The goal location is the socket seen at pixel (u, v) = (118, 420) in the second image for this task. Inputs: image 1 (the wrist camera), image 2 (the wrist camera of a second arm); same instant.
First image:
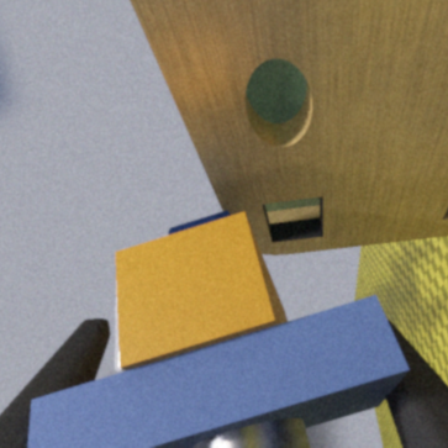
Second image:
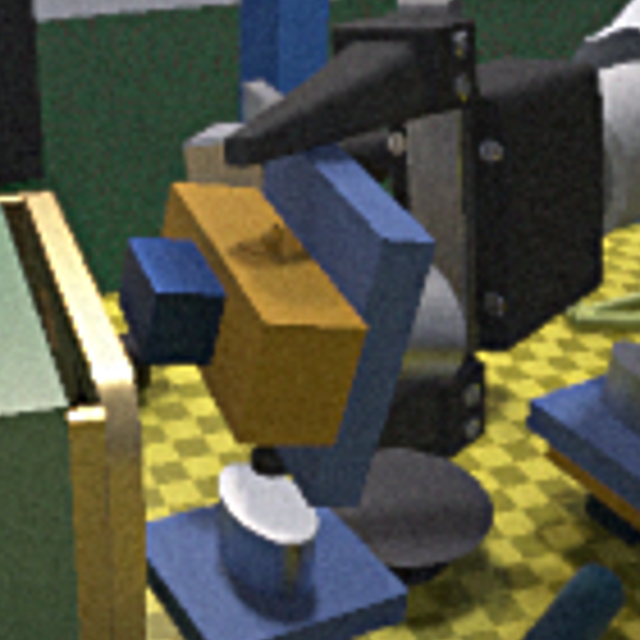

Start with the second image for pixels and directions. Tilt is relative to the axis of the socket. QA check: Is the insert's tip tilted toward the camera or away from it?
The tip is tilted 5.8° toward the camera.
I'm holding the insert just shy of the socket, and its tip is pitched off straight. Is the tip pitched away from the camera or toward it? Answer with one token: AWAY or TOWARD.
TOWARD
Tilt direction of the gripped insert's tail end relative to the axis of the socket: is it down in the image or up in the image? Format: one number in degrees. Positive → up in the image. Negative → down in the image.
-8.6
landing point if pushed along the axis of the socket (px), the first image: [210, 220]
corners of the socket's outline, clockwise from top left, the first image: [261, 204], [323, 196], [323, 236], [272, 242]
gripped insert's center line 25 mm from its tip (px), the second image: [269, 305]
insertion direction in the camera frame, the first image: [-0.05, -0.80, 0.60]
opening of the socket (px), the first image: [295, 221]
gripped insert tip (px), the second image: [135, 298]
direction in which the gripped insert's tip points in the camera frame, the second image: [-0.98, -0.02, -0.21]
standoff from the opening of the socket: 4.8 mm
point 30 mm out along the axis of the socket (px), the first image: [314, 352]
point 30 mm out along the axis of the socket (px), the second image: [280, 399]
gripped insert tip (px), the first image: [210, 238]
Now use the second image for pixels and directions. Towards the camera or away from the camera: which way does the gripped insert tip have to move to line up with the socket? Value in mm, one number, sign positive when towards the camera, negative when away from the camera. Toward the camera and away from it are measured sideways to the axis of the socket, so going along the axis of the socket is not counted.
-4.5
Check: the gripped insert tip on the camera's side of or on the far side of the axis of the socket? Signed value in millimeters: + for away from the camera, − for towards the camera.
-4.5
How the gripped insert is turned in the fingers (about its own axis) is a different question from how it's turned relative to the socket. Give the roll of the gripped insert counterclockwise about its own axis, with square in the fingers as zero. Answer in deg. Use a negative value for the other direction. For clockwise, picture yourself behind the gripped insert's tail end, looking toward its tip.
12.1
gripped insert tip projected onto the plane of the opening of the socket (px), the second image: [108, 301]
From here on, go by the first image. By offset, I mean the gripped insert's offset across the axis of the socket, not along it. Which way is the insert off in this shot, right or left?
It's off to the left.
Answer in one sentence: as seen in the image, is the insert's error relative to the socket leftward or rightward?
Its error is leftward.
